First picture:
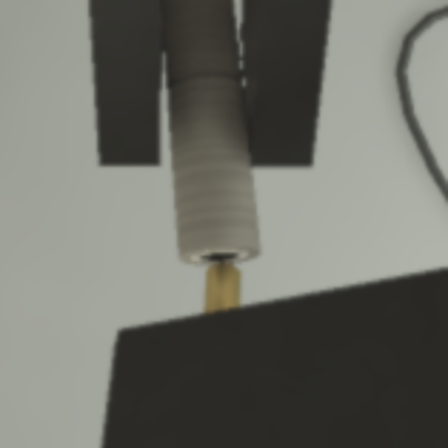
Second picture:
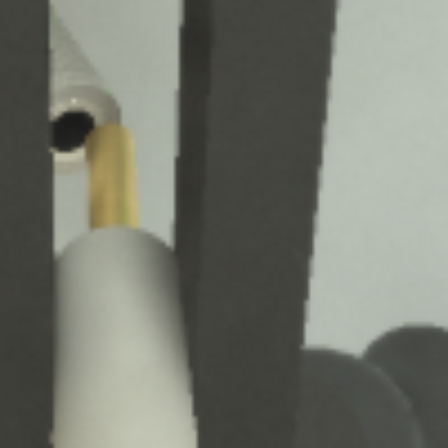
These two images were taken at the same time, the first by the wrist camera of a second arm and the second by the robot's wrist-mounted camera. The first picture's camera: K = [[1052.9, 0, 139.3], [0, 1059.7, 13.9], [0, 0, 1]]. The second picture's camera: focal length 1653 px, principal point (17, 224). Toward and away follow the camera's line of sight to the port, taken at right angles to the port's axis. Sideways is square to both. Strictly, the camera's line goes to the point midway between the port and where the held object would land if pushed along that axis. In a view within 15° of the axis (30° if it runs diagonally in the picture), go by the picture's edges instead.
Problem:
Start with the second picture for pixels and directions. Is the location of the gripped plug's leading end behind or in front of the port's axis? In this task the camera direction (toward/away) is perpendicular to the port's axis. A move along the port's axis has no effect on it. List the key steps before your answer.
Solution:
The second picture: tip at (109, 138), port at (70, 130)
The first picture: tip at (224, 268), port at (219, 256)
Let g be the gap along the axis, d the offset away from the second picture's camera, and s the offset to the right in the second picture
s ≈ 2.3 mm
In the second picture it looks 2.3 mm out along the axis: 0.65 g + 0.76 d - 0.01 s = 2.3
In the first picture it looks 1.3 mm out along the axis: 0.98 g + 0.17 d + 0.13 s = 1.3
Solving: g = 0.6 mm, d = 2.6 mm
Answer: Behind

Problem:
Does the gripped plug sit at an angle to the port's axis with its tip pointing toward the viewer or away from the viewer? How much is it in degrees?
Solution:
10 degrees away

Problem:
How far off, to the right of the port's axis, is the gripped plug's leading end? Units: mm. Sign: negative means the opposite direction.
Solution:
2.3

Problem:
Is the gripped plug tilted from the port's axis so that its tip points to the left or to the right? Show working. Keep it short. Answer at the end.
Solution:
Tip at (109, 138)
30 mm back along its center line: (121, 387)
If it were straight, that would be at (265, 375)
The difference has a component of 126.5 px to the left
At about 14.39 px/mm, that's 126.5 / 14.39 = 8.8 mm
Its rear end leans asin(8.8 / 30) = 17° that way, so its tip points to the right
Answer: Right
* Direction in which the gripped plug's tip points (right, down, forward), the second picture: [0.02, -0.61, 0.79]
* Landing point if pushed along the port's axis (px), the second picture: (106, 134)
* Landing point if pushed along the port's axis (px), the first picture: (223, 262)

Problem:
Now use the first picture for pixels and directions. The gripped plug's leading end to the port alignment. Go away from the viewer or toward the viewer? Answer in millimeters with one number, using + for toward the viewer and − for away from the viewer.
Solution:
3.4

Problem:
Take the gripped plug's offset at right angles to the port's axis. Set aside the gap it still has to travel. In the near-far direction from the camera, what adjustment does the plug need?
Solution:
Move it nearer the camera.
